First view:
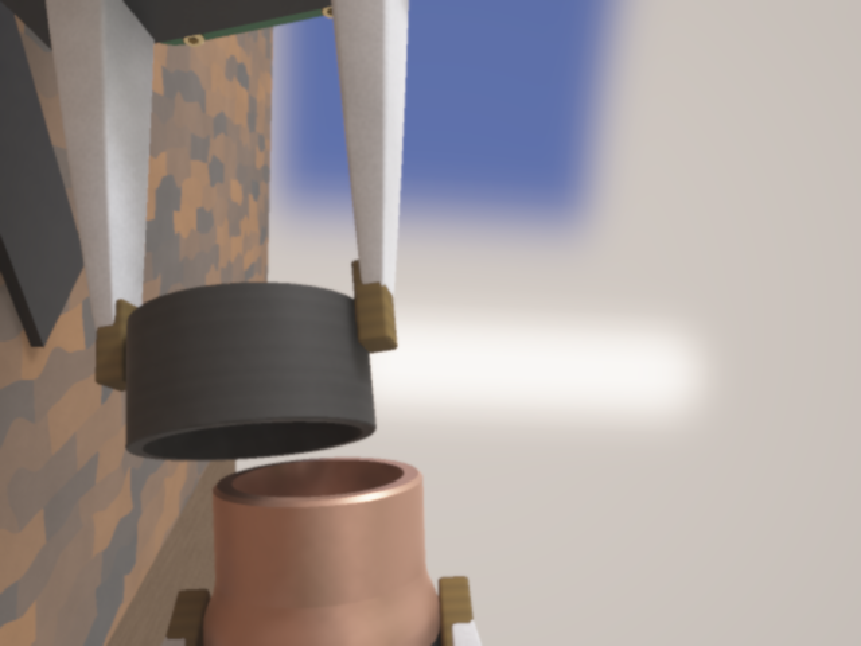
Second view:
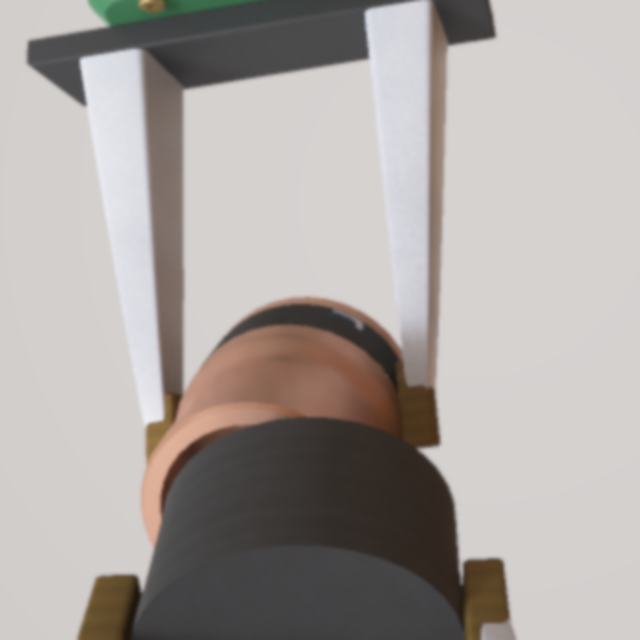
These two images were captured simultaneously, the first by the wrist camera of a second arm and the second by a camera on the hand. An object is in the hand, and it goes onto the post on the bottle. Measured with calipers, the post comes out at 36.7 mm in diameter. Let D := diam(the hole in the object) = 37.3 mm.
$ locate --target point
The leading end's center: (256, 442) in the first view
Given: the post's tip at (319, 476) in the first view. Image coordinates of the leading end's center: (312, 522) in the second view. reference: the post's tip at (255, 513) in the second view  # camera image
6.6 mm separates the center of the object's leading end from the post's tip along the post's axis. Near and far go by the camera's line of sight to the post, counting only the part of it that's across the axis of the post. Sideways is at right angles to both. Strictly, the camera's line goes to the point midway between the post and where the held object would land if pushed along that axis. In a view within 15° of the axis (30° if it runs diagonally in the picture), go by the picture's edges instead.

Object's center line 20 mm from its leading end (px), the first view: (251, 333)
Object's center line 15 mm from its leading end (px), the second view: (304, 611)
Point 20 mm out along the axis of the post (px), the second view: (216, 595)
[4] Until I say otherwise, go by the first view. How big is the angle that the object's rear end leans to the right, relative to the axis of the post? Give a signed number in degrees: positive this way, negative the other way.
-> -1
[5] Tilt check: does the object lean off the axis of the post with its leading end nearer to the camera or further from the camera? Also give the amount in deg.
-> Nearer, 18°
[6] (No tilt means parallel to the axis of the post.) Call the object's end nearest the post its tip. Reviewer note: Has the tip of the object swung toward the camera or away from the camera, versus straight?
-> The tip has swung 18° toward the camera.
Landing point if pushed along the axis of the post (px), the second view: (321, 498)
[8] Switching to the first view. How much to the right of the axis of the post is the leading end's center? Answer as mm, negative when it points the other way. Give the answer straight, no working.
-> -10.7
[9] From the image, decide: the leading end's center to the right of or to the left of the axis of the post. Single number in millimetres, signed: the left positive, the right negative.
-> 10.7
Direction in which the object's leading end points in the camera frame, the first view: [0.11, 0.95, -0.29]
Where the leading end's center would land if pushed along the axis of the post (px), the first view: (257, 480)
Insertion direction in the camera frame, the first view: [0.03, 1.00, 0.01]
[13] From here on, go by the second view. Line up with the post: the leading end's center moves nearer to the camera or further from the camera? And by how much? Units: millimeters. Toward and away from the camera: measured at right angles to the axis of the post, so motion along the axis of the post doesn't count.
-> Further, 6.6 mm
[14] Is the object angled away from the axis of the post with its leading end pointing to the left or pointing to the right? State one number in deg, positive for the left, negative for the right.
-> 13
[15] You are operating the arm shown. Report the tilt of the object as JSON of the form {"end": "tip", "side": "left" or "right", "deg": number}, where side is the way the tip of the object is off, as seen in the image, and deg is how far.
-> {"end": "tip", "side": "left", "deg": 13}
